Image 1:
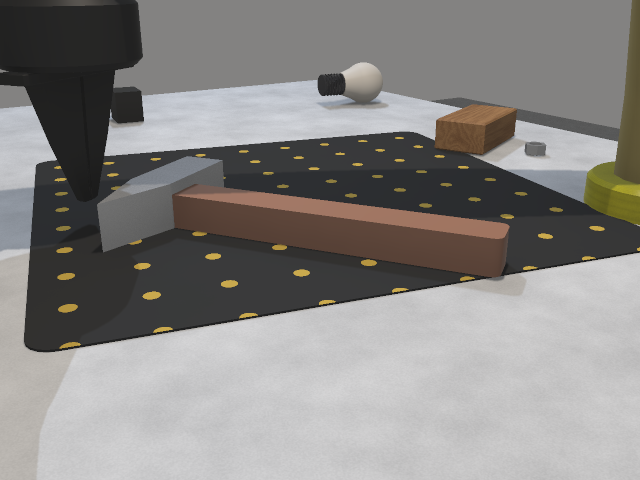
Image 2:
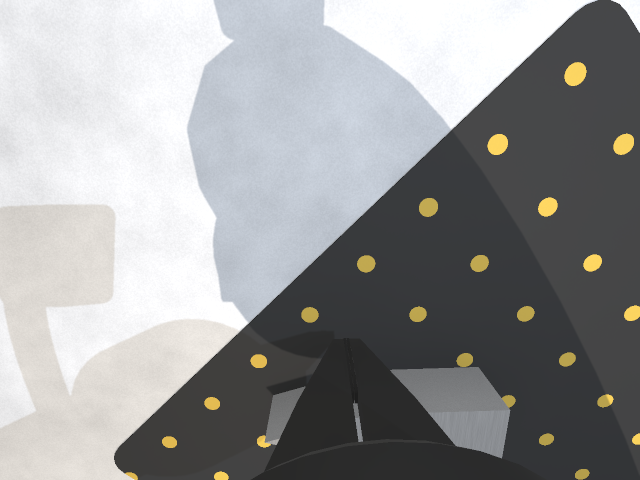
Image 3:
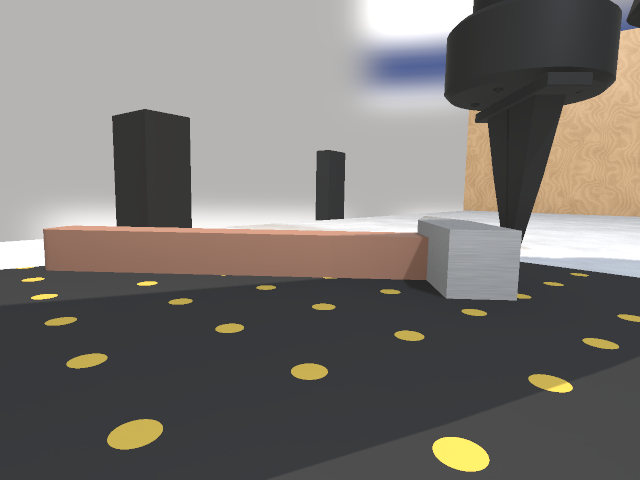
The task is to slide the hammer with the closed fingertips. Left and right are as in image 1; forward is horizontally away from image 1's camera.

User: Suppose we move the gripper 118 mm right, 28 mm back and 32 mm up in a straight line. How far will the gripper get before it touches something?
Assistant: About 27 mm
